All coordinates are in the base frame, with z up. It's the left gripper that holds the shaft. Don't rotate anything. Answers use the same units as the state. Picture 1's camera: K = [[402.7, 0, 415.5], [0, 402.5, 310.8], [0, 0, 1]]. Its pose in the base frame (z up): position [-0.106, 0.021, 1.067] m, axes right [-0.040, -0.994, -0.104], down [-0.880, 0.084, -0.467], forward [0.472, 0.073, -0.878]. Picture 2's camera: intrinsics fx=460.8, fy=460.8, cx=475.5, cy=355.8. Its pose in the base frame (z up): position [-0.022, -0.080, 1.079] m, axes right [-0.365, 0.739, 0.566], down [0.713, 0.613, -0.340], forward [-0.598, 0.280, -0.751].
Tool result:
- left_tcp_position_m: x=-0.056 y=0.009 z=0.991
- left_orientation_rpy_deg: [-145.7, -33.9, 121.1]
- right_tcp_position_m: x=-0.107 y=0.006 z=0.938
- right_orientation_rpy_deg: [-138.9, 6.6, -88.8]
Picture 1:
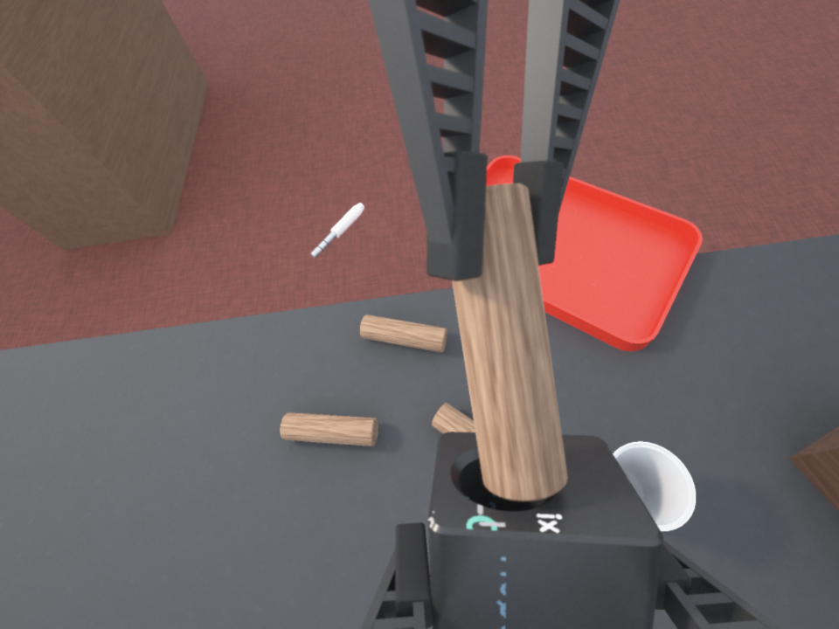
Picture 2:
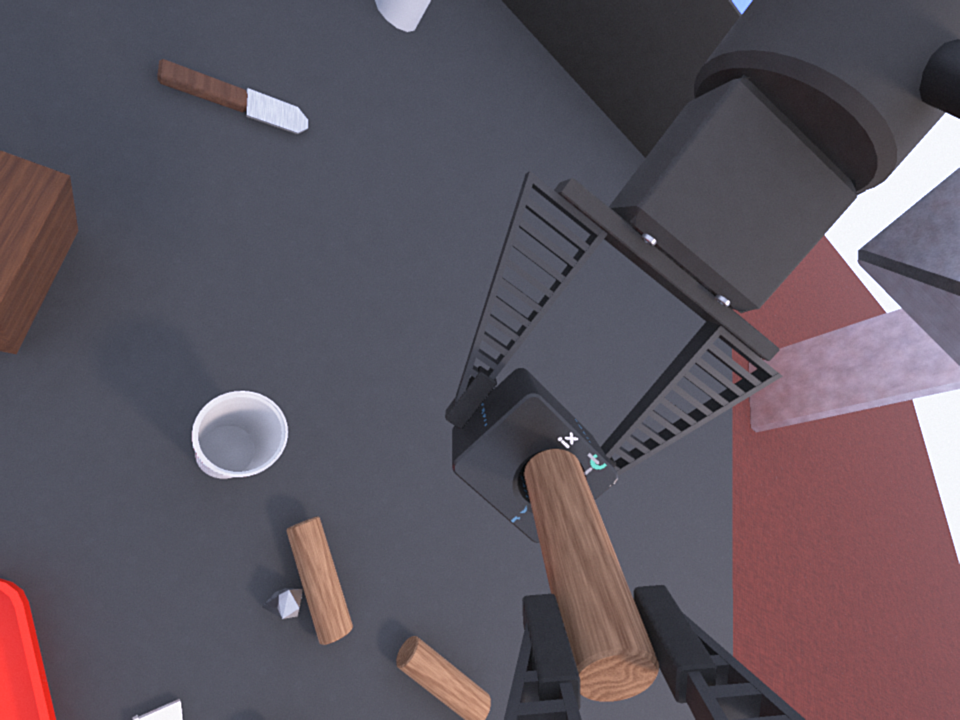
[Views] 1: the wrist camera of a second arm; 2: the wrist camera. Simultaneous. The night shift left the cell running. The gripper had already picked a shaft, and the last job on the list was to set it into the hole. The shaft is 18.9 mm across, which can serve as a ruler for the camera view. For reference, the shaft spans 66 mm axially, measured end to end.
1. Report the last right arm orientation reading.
[-138.9, 6.6, -88.8]
